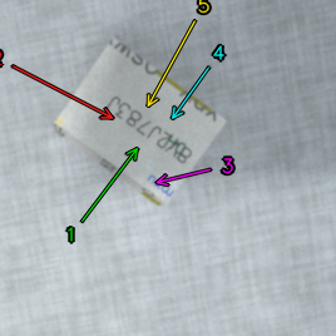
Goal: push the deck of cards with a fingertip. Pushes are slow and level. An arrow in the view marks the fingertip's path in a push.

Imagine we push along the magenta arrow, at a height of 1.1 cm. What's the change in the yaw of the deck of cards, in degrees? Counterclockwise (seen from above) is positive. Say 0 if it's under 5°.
-24

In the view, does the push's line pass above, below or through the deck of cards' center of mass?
Below it

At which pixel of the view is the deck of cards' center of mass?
[136, 126]

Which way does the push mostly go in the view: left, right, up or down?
left

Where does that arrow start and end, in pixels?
From [210, 169] to [157, 182]
